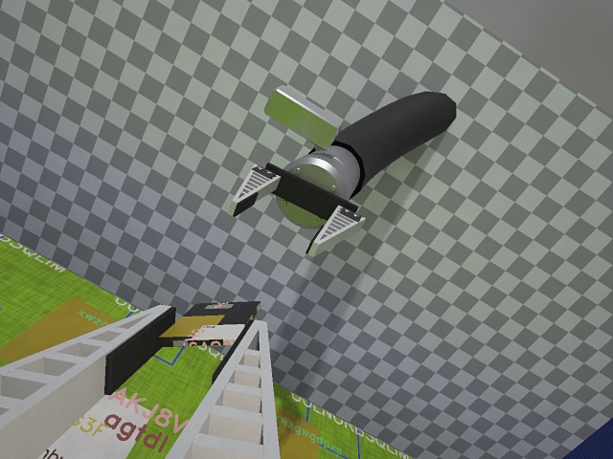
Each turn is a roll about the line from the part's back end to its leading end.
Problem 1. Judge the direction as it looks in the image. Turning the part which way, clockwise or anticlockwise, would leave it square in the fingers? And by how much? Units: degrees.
Clockwise, 11 degrees
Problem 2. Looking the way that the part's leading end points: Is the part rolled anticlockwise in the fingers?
Yes
